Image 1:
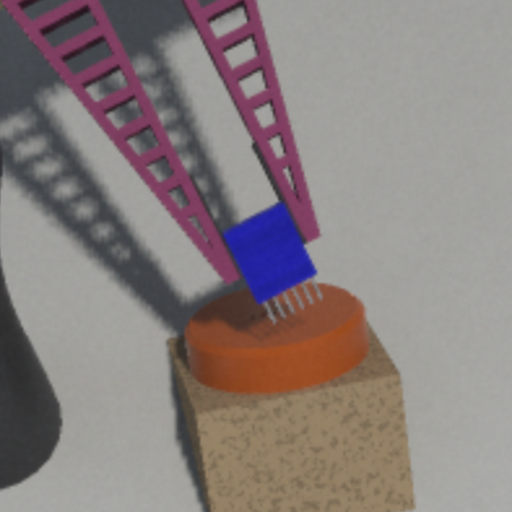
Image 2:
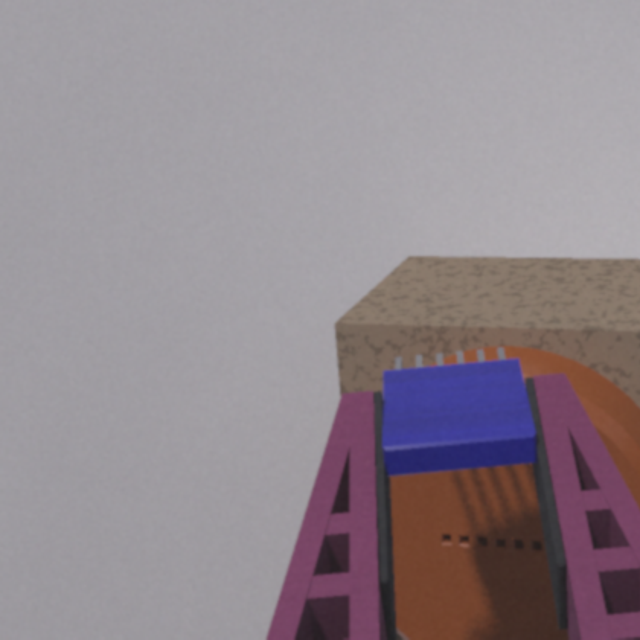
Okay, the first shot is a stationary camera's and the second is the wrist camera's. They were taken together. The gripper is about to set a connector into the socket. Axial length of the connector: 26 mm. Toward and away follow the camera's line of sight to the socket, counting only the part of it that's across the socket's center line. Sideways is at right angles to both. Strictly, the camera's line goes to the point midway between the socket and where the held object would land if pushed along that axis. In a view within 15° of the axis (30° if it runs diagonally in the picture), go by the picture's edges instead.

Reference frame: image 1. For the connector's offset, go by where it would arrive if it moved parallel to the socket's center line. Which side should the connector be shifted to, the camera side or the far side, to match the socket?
The far side, 30.7 mm.
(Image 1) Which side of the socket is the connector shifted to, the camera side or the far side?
The camera side, 30.7 mm.
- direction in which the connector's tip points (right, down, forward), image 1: [0.44, 0.83, 0.34]
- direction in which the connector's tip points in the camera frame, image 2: [-0.03, -0.29, 0.96]
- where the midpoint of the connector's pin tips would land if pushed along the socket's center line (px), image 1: (304, 355)
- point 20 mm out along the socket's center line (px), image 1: (267, 239)
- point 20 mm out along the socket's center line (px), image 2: (453, 617)
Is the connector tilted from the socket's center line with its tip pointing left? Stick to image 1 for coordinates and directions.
no
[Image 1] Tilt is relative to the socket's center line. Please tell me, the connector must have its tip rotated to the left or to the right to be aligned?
To the left.
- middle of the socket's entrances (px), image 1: (277, 312)
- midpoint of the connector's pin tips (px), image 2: (449, 355)
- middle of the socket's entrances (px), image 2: (491, 542)
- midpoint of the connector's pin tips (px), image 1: (298, 310)
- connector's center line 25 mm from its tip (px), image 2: (460, 451)
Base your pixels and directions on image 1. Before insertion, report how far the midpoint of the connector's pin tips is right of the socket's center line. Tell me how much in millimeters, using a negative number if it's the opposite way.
5.1
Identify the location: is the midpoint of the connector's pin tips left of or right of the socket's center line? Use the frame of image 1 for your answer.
right
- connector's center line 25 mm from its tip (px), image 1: (254, 221)
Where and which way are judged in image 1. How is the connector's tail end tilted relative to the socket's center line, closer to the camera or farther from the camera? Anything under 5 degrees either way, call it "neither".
neither
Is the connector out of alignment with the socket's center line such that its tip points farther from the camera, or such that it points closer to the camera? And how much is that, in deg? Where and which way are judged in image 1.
closer, 3 degrees
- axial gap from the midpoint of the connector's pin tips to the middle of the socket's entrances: 12.0 mm
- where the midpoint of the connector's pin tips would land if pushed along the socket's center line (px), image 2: (472, 325)
